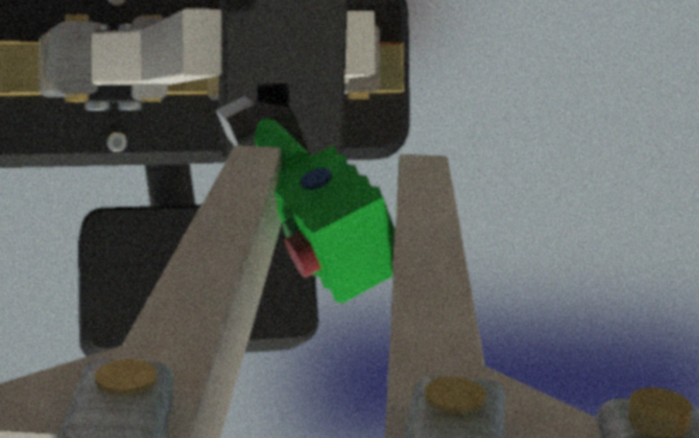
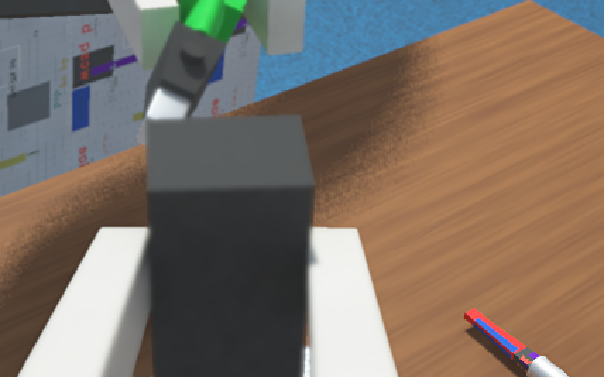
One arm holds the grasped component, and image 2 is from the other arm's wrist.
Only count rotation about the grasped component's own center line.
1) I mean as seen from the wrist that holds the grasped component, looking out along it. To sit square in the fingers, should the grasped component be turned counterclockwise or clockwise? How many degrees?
22° clockwise
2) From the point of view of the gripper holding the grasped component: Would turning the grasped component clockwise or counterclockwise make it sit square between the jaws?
Clockwise
